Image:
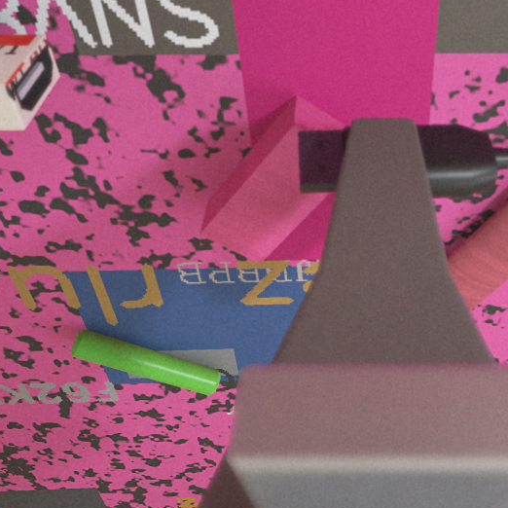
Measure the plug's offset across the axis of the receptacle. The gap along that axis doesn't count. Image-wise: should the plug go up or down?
Up

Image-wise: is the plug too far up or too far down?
Too far down

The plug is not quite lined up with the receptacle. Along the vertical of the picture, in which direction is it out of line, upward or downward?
Downward

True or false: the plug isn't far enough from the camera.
False

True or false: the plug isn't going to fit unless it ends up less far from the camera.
True

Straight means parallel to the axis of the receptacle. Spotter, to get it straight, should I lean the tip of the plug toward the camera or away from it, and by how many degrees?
Away from the camera, 5°
